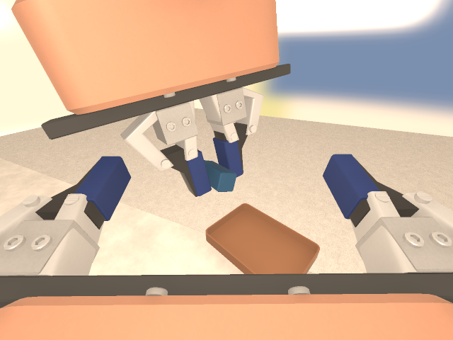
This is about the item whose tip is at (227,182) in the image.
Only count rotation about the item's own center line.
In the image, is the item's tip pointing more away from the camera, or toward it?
Toward

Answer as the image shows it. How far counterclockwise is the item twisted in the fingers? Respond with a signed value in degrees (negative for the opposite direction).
-28
